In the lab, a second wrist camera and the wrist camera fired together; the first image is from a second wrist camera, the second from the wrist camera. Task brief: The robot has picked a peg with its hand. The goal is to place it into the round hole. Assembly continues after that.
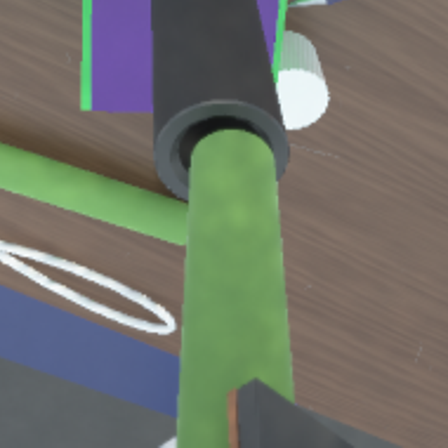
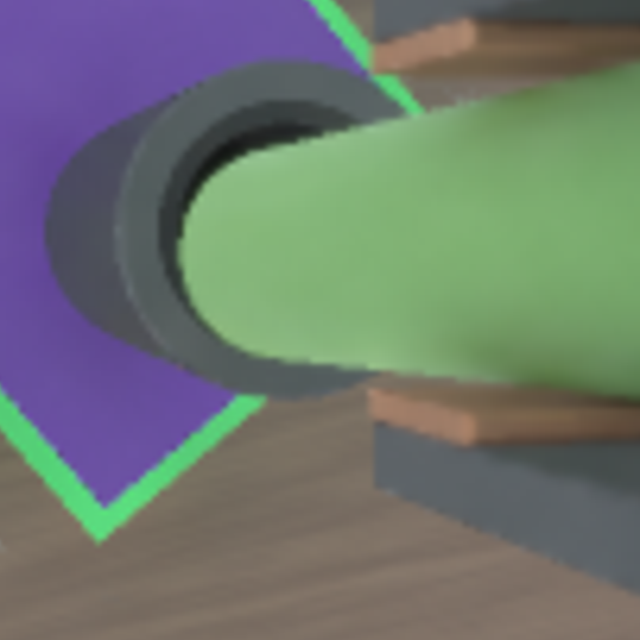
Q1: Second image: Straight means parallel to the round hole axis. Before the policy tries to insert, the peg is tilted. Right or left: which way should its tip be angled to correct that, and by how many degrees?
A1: Right, 5.2 degrees
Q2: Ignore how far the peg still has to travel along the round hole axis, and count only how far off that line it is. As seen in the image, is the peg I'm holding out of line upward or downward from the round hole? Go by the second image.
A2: downward
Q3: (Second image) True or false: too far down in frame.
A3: True
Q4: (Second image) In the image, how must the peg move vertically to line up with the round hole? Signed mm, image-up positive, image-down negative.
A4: +1.6 mm
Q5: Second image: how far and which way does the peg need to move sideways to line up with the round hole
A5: 0.9 mm right
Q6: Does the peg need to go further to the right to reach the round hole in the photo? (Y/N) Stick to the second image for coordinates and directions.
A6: Y
